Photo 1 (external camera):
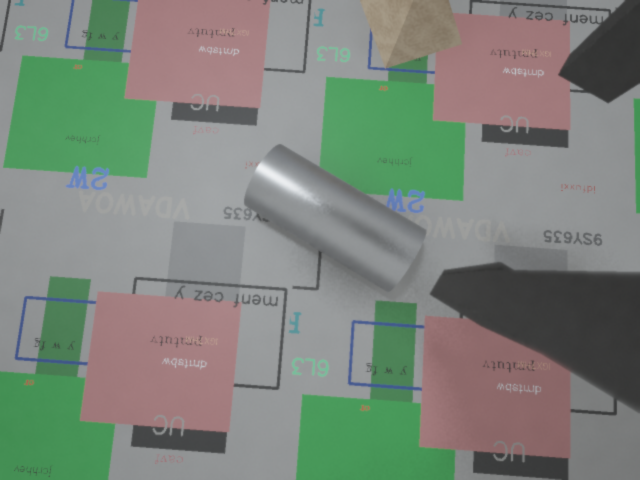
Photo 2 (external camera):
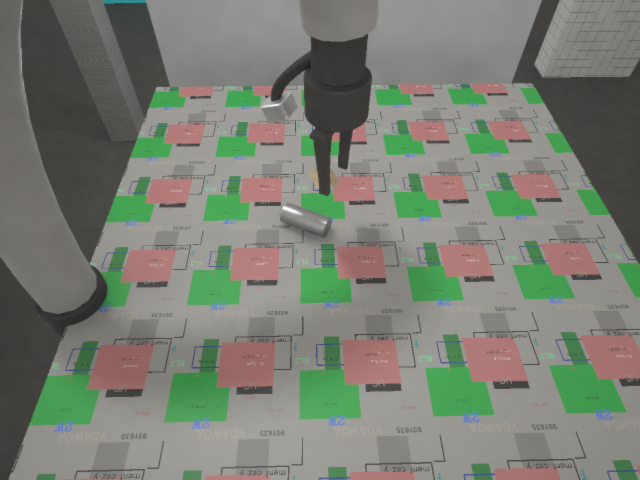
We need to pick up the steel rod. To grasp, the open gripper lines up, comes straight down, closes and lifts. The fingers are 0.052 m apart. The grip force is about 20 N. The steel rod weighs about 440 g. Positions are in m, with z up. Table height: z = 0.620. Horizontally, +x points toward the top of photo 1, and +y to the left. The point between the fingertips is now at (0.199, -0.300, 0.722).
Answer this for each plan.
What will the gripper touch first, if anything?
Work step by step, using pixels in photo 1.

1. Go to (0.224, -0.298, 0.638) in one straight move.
Path of the gripper's tip: (527, 184) to (419, 177)
Height above the table: 0.102 m to 0.018 m
After 0.074 m, a finger hits the steel rod at (402, 251).
Answer: The steel rod
